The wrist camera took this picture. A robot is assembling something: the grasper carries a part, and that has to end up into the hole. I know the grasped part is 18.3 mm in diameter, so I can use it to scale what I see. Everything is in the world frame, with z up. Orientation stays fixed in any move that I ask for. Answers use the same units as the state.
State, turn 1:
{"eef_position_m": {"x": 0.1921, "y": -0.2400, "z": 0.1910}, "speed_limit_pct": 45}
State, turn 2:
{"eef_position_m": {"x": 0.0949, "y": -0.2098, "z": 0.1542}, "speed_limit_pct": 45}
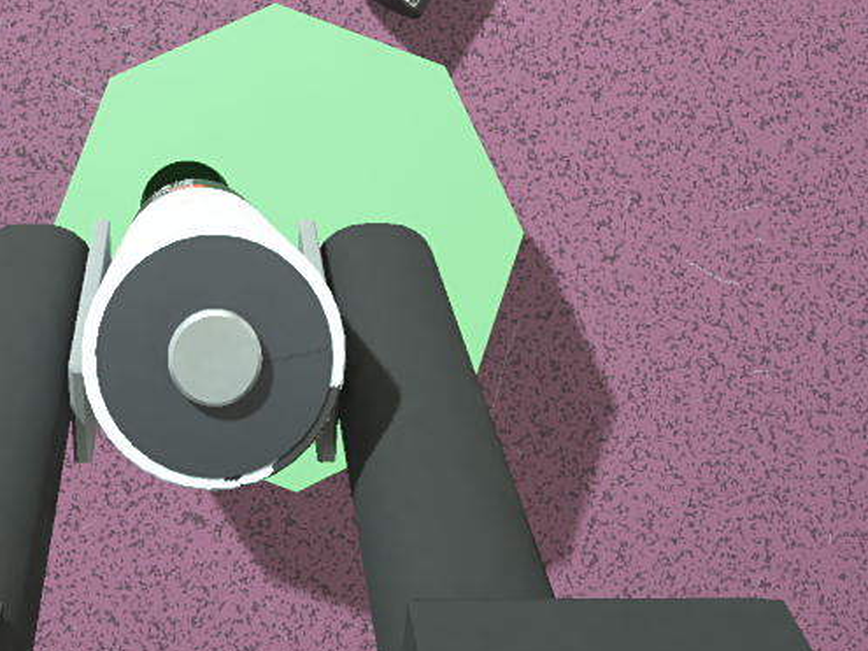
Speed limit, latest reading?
45%

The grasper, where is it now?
{"x": 0.0949, "y": -0.2098, "z": 0.1542}

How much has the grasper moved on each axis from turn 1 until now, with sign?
{"x": -0.0972, "y": 0.0302, "z": -0.0368}
